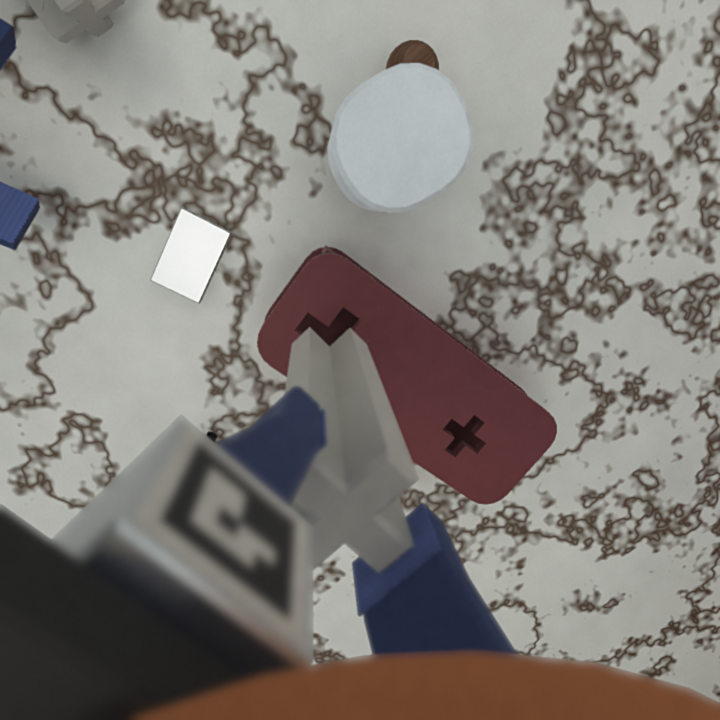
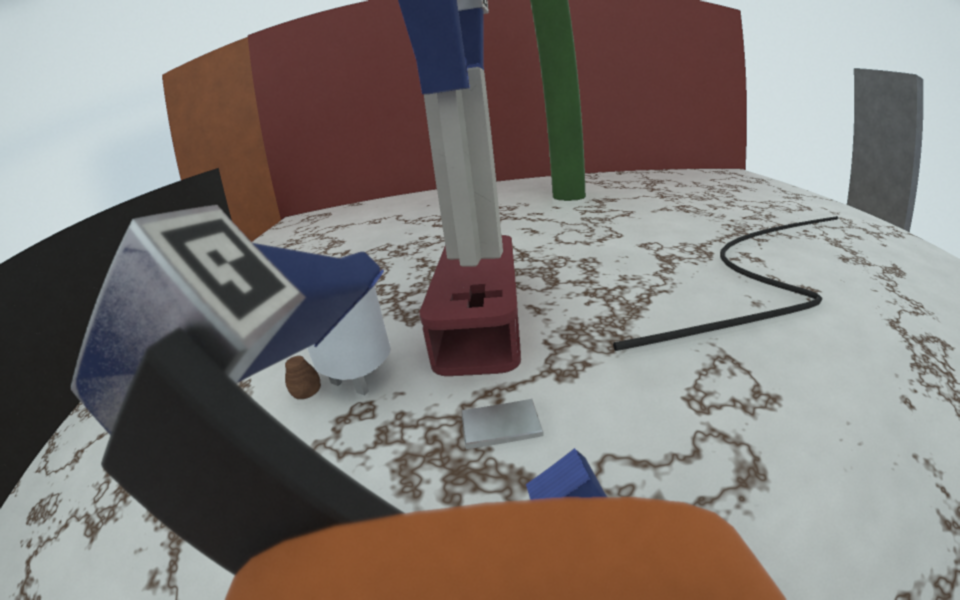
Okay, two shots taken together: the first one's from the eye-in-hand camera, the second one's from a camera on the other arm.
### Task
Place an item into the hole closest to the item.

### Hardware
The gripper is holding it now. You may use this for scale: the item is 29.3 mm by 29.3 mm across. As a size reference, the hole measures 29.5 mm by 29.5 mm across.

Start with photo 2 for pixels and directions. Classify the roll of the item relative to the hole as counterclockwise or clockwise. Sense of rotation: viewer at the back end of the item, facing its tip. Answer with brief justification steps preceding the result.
Across its tip, its midline runs from [451, 257] to [499, 256]
Matched to the hole, that would run from [451, 259] to [500, 254]
So it's rolled about 10° clockwise
Answer: Clockwise
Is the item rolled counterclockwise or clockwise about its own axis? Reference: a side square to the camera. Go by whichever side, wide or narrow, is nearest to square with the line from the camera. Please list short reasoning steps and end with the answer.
Across its tip, its midline runs from [451, 257] to [499, 256]
Square to the camera, that would run from [450, 260] to [499, 254]
So it's rolled about 16° clockwise
Answer: Clockwise
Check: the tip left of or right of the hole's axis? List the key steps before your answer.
Tip at [475, 256], hole at [476, 295]
Gap along the axis ≈ 23.3 mm
Pushed straight in, it lands at [480, 295]
Its miss has a component of 3.6 px right
Scale that way ≈ 1.75 px/mm
Offset = 3.6 / 1.75 = 2.1 mm
Answer: Right
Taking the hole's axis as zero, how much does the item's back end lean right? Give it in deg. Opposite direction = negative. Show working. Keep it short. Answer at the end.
Tip at [475, 256]
50 mm back along its center line: [464, 165]
If it were straight, that would be at [464, 165]
The difference has a component of 0.0 px left
At about 1.98 px/mm, that's 0.0 / 1.98 = 0.0 mm
Its back end leans asin(0.0 / 50) = 0° that way
Answer: 0
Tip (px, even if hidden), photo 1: [329, 362]
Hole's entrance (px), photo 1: [330, 342]
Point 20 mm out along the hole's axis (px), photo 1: [332, 355]
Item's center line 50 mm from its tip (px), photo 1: [334, 415]
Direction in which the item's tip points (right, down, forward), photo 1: [-0.09, -0.29, 0.95]
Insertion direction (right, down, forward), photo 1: [-0.09, -0.29, 0.95]
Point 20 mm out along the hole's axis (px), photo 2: [472, 262]
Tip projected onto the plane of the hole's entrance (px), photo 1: [327, 345]
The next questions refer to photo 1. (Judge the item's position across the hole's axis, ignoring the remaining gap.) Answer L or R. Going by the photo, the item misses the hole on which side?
L
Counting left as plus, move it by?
-1.3 mm
